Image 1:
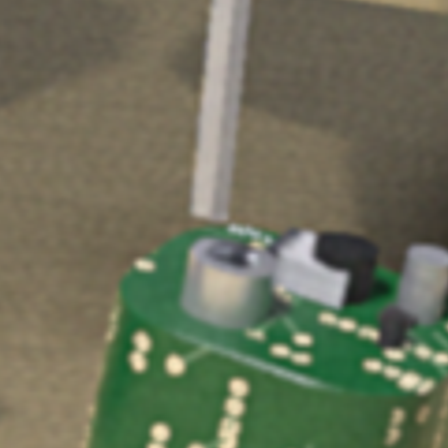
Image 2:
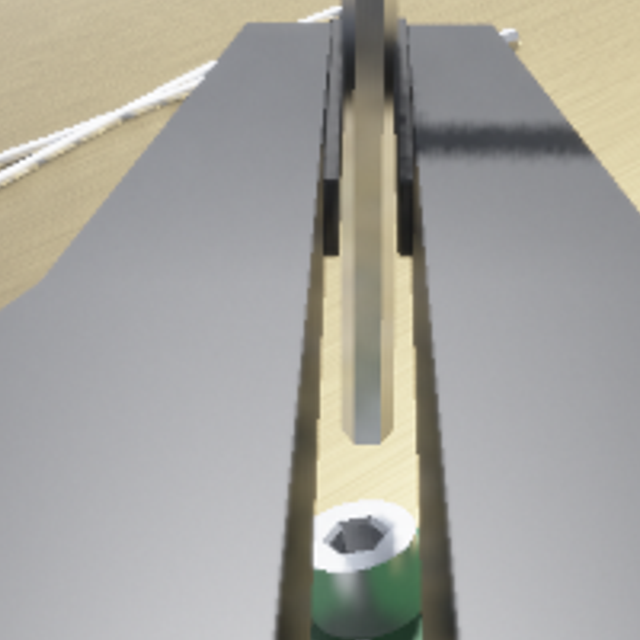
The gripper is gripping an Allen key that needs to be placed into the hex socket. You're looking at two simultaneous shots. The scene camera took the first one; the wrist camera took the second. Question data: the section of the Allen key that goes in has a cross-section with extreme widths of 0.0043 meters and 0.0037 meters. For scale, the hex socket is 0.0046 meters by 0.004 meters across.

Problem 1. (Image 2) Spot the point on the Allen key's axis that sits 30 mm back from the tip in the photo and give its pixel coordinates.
(368, 107)
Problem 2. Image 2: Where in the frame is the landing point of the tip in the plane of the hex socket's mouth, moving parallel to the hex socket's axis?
(379, 494)
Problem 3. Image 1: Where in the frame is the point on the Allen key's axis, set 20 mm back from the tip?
(227, 30)
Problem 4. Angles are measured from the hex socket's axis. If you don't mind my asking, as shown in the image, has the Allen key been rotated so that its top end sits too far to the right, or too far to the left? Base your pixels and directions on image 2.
Its top end sits 9° too far to the right.
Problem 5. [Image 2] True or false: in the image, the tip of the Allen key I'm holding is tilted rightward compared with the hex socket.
False
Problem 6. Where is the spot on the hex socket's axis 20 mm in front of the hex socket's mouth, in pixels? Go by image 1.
(273, 87)
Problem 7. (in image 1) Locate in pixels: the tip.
(208, 216)
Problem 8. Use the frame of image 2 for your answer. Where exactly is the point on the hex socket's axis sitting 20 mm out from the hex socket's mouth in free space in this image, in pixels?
(310, 309)
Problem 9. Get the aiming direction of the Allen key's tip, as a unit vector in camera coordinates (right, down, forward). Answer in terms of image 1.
[-0.09, 0.97, 0.23]
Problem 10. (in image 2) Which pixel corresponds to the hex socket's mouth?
(355, 534)
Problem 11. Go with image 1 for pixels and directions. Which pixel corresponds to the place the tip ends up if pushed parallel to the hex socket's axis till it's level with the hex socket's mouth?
(198, 265)
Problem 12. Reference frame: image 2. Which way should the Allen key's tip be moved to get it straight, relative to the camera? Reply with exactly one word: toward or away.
toward
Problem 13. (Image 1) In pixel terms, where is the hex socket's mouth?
(235, 257)
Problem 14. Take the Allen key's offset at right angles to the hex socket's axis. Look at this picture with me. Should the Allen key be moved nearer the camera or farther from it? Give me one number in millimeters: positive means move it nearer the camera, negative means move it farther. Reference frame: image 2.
+5.1 mm
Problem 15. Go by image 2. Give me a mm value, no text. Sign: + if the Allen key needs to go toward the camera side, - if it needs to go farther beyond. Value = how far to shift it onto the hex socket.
5.1
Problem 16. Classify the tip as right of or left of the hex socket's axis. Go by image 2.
right
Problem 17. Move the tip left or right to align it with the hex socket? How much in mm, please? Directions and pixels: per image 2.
left, 2.5 mm
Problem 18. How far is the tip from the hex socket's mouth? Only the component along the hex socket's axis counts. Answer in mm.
5.8 mm
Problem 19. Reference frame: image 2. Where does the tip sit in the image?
(367, 432)
